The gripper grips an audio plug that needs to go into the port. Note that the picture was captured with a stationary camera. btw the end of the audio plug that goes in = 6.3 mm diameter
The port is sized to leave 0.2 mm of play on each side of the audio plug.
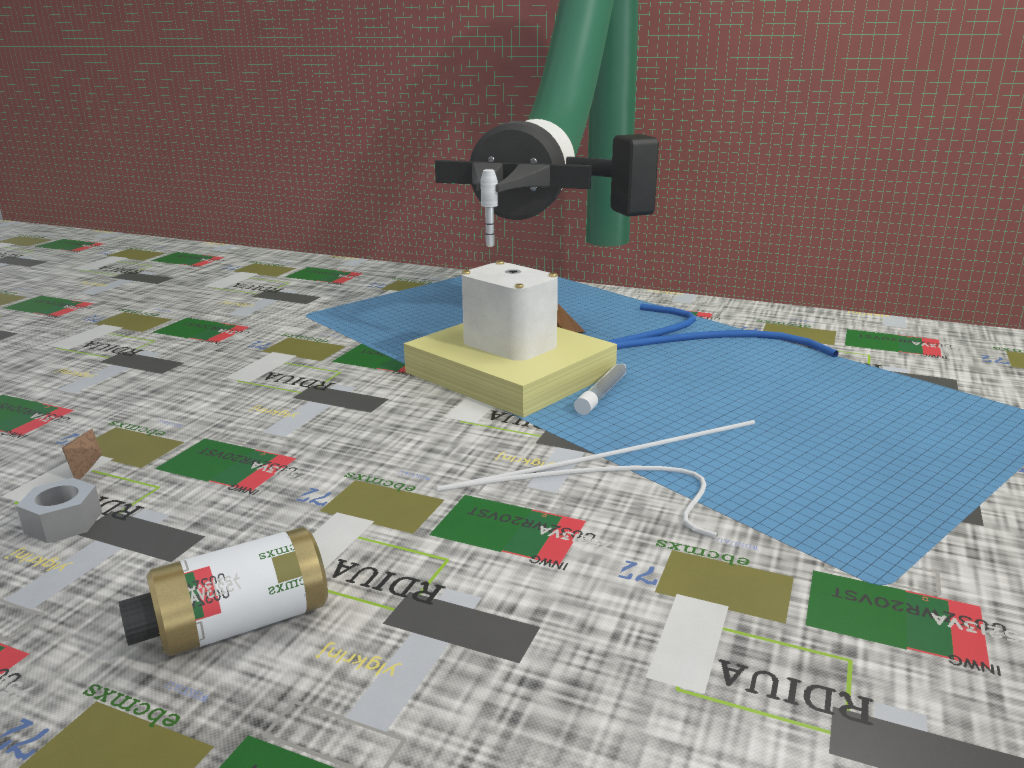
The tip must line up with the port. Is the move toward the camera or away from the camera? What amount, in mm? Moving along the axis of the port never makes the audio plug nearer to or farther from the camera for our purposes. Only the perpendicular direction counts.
Can't tell exactly from this view: somewhere between 25.0 mm toward and 13.0 mm toward. A closer look or another angle would help.
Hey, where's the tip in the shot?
(490, 246)
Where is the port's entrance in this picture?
(513, 271)
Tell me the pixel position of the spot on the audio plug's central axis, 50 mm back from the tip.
(488, 177)
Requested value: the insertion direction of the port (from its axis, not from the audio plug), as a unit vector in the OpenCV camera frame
[0.01, 0.92, 0.40]
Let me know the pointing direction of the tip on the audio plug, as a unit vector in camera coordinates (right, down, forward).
[0.01, 0.92, 0.40]
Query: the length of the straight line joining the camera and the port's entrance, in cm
60.1 cm
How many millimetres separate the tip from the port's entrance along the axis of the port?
13.8 mm
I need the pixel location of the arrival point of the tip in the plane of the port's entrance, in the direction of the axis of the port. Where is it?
(490, 264)
